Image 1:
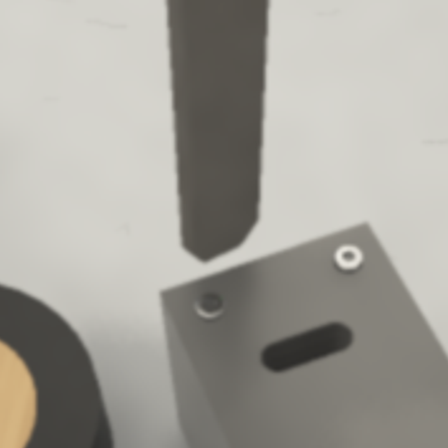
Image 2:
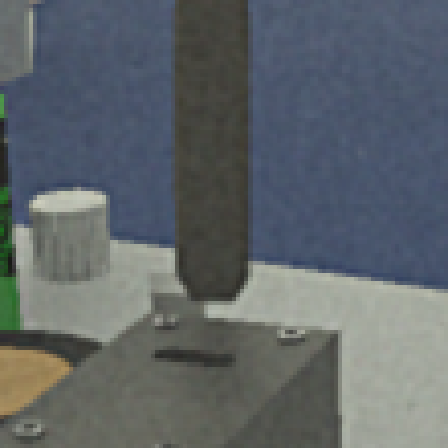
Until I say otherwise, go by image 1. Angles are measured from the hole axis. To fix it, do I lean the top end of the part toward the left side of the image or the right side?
Left side

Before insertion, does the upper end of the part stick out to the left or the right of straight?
right

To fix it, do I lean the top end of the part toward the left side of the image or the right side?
Left side

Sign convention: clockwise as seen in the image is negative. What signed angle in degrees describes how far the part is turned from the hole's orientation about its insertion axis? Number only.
10.1

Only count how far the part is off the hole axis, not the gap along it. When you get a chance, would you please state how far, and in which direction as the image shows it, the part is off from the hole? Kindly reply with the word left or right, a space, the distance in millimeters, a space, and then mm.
left 11.8 mm

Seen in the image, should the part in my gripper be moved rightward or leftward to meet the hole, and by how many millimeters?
Rightward, 11.8 mm

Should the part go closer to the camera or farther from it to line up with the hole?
Closer

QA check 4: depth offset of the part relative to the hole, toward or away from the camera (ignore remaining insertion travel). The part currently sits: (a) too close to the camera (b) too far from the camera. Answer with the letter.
b
